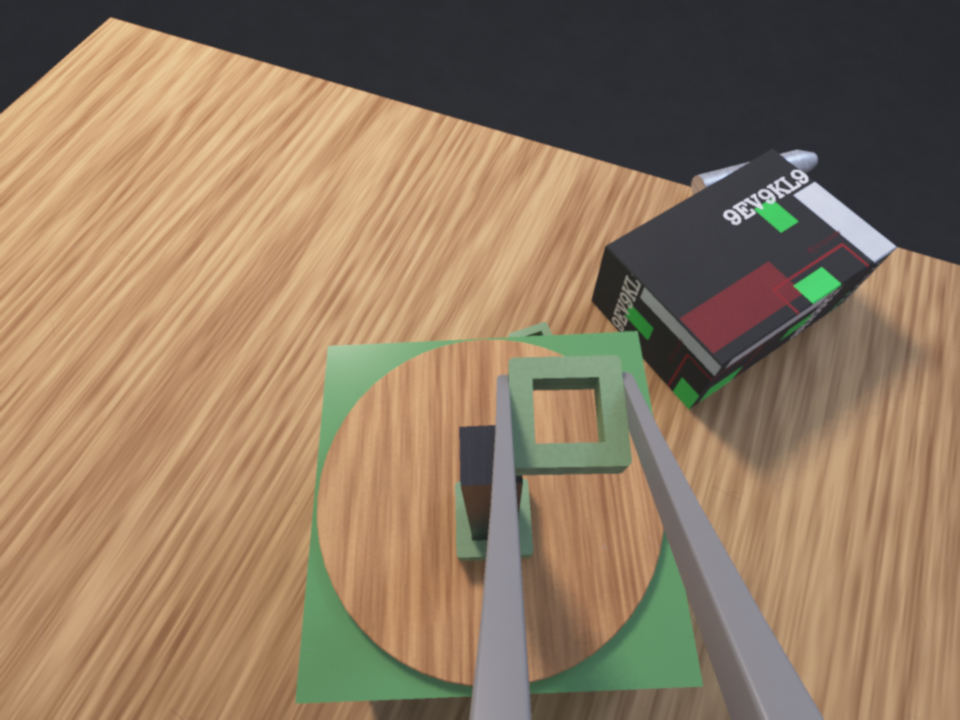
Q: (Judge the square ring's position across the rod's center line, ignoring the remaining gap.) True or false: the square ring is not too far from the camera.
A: False

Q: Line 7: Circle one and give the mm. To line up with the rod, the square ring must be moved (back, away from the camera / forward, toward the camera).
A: Forward, toward the camera, 6.9 mm

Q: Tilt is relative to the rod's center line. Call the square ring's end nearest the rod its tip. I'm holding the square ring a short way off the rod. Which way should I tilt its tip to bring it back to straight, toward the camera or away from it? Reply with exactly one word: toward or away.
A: toward

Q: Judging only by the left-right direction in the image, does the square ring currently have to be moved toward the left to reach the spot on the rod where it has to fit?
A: Yes

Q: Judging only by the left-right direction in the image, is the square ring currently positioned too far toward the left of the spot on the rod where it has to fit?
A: No

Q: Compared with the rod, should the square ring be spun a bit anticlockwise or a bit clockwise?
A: anticlockwise

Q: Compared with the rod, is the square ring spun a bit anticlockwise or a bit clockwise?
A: clockwise

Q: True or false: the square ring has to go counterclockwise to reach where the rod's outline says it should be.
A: True.
